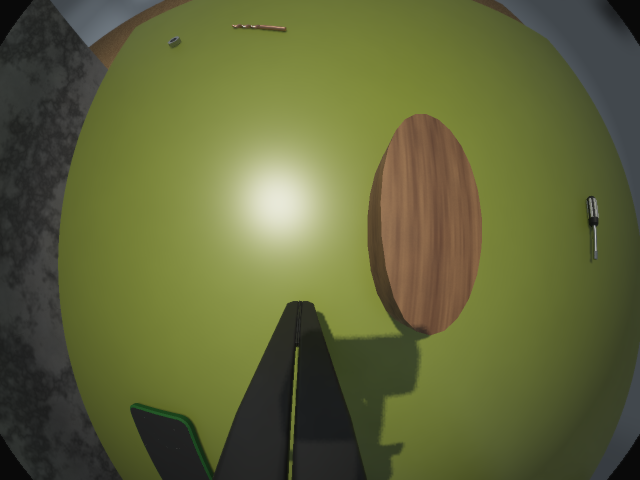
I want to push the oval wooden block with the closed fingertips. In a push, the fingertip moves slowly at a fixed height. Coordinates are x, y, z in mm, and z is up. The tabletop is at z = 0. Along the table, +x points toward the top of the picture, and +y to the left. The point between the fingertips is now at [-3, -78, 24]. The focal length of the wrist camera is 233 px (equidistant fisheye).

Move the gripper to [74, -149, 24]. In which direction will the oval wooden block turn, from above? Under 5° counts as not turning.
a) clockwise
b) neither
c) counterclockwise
a
